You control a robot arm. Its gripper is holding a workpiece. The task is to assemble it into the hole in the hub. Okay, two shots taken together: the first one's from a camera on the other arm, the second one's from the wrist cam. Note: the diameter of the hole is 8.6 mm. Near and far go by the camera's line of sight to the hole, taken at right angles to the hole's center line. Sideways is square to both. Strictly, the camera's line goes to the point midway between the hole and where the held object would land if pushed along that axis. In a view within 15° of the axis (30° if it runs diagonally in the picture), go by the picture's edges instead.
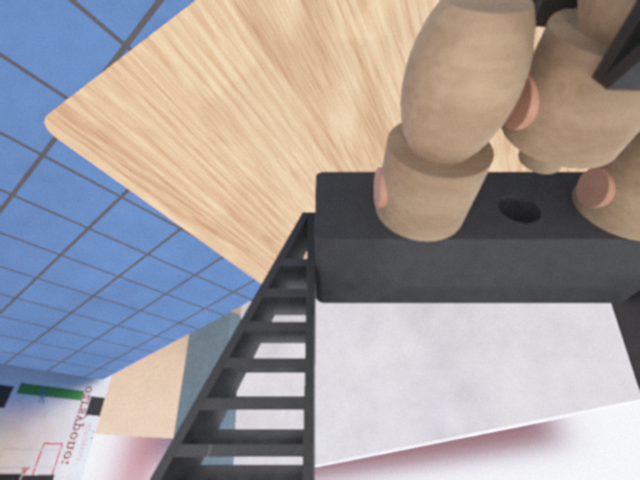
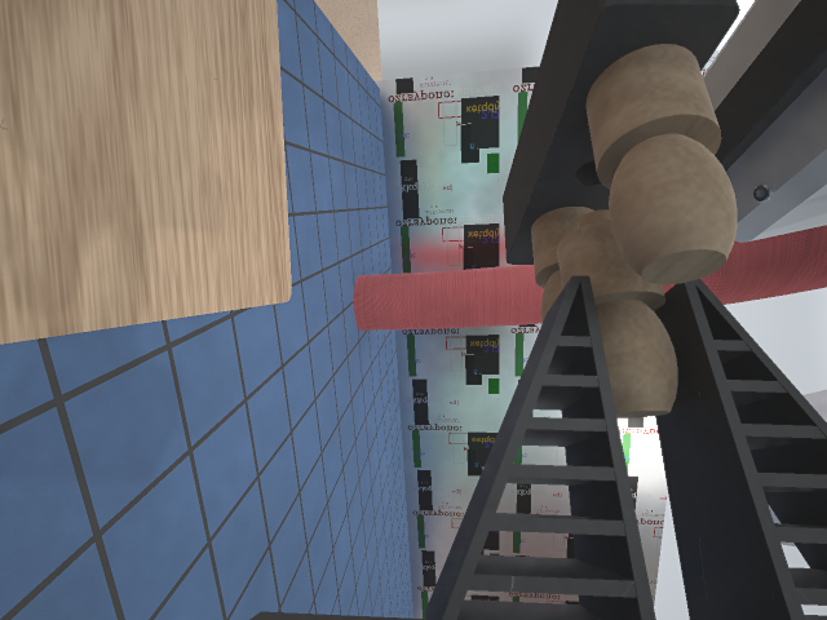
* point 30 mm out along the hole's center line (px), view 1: (622, 53)
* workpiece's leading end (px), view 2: (595, 219)
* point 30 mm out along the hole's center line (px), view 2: (614, 292)
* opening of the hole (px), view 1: (518, 208)
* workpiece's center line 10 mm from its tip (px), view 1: (572, 110)

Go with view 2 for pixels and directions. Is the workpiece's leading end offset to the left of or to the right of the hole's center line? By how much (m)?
left, 0.0013 m

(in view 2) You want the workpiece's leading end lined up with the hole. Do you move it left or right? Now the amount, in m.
right, 0.0013 m

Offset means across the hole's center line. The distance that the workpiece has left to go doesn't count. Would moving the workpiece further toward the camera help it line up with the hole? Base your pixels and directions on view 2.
Yes
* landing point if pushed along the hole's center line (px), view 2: (589, 177)
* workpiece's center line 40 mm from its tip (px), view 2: (634, 403)
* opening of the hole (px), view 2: (594, 173)

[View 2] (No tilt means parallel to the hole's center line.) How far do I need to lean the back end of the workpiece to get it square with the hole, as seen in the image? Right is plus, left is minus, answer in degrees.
-2°

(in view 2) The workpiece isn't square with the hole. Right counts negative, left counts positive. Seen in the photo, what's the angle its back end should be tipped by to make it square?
2°
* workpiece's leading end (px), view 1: (539, 160)
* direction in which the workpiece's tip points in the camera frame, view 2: [-0.02, -0.93, 0.37]
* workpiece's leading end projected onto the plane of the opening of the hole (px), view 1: (510, 205)

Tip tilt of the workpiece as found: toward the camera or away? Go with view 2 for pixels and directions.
As found, the tip is tilted 3° toward the camera.

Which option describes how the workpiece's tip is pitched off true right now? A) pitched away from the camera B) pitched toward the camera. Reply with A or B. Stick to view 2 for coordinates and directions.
B
